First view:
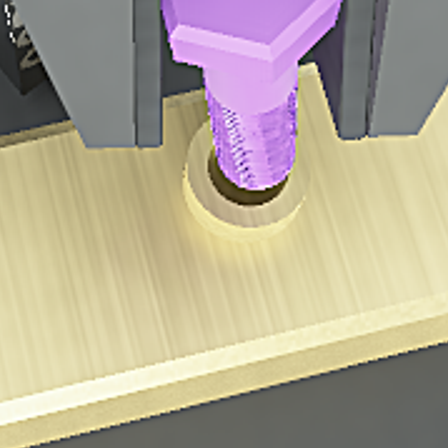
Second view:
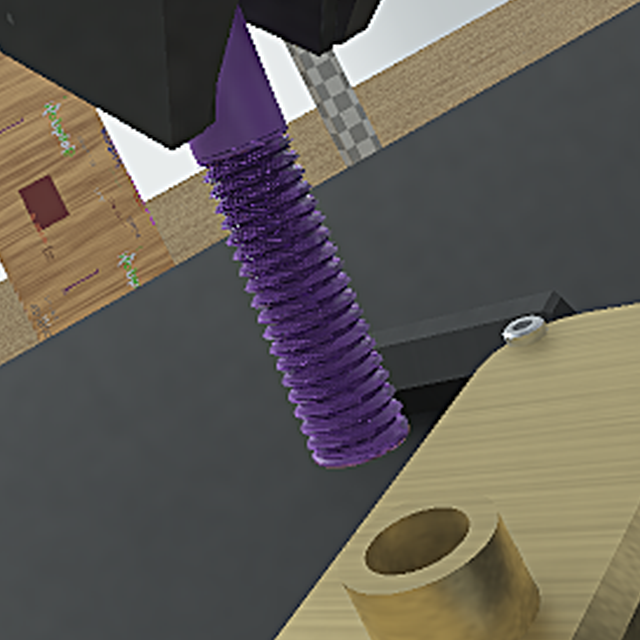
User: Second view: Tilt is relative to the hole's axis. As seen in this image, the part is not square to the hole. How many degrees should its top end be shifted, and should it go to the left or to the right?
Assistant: 5 degrees, to the left

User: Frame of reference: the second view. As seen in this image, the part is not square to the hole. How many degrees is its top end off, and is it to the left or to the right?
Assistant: 5 degrees, to the right

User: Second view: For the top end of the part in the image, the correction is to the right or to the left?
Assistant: left

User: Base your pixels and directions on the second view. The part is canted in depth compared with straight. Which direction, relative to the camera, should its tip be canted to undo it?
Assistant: Away from the camera

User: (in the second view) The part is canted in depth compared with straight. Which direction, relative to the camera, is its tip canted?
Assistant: Toward the camera

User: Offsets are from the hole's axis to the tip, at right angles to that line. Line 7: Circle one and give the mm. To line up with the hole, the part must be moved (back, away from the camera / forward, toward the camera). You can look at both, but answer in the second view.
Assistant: Forward, toward the camera, 0.6 mm
